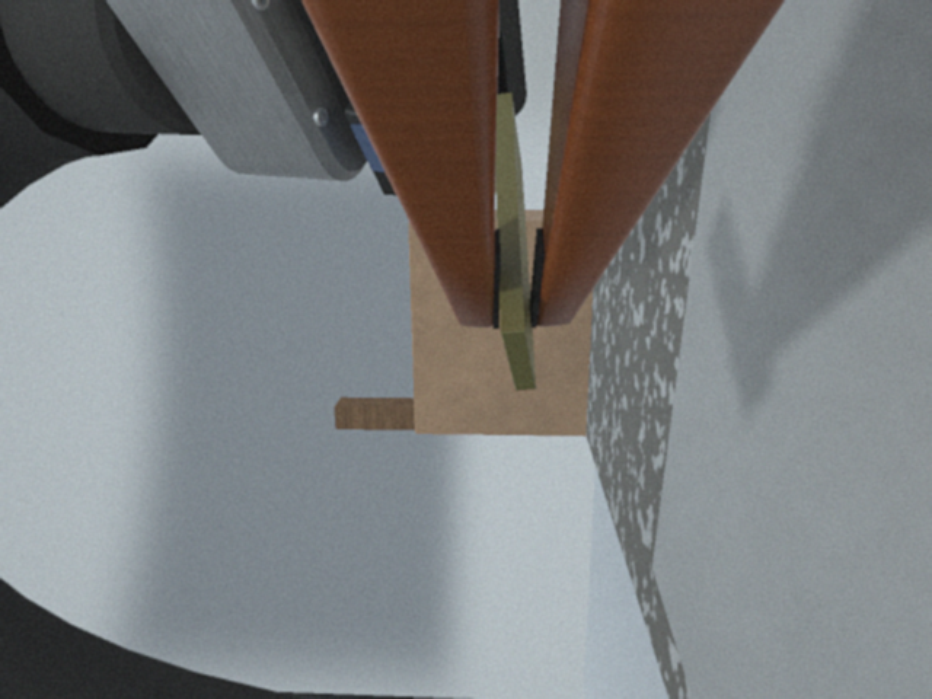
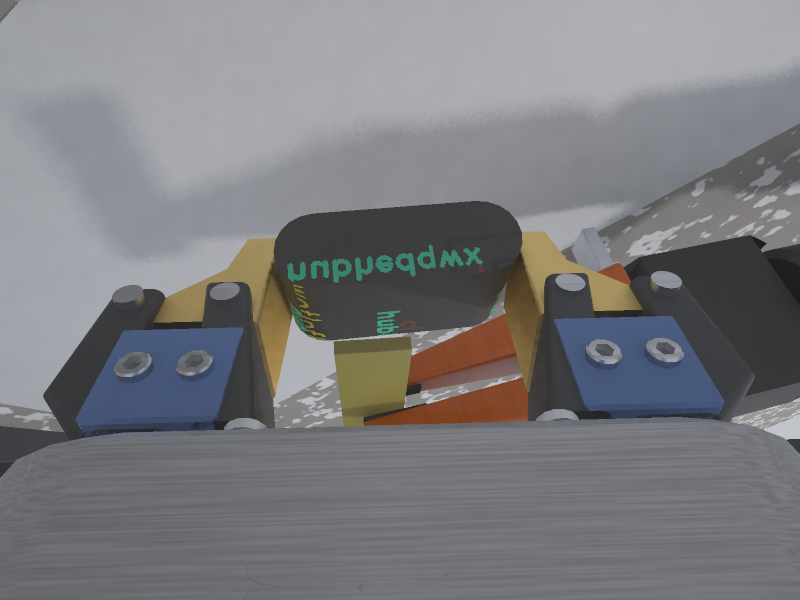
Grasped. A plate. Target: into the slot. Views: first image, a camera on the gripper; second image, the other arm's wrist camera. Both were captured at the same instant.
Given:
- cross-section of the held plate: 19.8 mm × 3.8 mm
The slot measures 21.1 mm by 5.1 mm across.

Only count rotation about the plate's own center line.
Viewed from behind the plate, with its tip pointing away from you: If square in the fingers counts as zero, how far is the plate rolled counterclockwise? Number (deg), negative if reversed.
+8.9
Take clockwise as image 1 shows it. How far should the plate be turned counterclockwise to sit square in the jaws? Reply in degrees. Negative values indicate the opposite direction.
-8.9
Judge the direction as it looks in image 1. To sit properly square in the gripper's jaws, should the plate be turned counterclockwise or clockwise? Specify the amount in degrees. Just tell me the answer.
8.9 degrees clockwise
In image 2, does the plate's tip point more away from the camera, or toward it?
Toward
